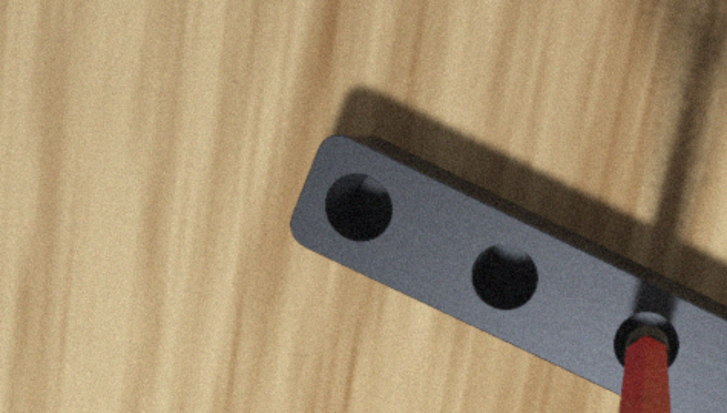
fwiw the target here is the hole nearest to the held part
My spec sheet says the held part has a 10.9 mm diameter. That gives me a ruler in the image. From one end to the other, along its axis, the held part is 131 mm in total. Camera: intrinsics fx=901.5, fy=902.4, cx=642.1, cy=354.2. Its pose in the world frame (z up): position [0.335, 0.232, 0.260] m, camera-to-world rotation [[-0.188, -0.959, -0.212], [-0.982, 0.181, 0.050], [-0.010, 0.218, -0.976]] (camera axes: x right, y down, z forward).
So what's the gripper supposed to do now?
It's lined up and straight, so slide it straight in.
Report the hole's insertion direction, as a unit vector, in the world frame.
[0.00, 0.00, -1.00]
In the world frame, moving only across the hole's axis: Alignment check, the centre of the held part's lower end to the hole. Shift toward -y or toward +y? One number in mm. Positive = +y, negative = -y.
0.6
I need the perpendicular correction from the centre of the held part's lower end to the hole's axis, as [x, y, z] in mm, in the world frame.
[-1.4, 0.6, 0.0]
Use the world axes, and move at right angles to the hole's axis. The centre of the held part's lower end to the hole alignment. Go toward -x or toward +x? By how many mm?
-x, 1.4 mm
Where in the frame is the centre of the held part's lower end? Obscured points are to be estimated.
(647, 346)
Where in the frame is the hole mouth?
(646, 344)
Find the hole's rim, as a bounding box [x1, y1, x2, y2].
[613, 312, 679, 376]
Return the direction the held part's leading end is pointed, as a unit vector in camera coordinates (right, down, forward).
[0.01, -0.22, 0.98]
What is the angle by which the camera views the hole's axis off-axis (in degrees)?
12°
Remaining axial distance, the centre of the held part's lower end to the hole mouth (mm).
Hard to tell from nearly end-on: probably 3 to 27 mm. A look from the side would settle it.
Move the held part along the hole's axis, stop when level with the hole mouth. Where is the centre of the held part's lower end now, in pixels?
(647, 339)
